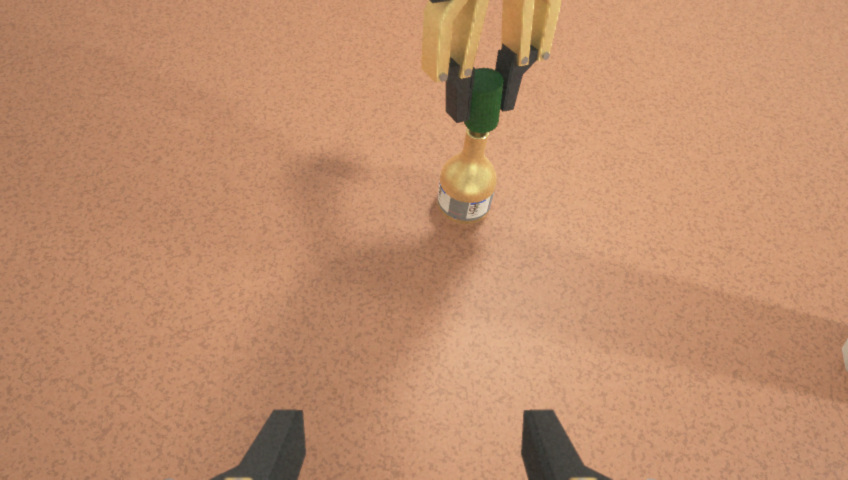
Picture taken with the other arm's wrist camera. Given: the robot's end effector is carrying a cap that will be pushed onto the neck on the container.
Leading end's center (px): (481, 120)
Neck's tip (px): (477, 130)
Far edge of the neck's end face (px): (479, 123)
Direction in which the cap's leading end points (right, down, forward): [0.04, 0.56, 0.83]
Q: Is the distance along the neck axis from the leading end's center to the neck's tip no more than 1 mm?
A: No
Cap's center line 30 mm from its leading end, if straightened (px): (489, 80)
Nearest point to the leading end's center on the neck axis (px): (480, 118)
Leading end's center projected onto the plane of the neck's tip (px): (478, 133)
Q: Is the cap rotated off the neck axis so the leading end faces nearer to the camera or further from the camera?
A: Further
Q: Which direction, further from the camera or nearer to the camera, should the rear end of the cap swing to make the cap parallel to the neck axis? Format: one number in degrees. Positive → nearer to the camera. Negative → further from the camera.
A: -3
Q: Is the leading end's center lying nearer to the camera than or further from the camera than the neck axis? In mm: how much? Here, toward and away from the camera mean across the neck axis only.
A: Nearer, 2.3 mm
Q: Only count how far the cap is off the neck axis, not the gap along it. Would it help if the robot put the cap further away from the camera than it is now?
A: Yes
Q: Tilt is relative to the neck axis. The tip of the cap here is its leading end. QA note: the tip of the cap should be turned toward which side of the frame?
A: Left
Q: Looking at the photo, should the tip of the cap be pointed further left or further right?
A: It should be pointed further left.
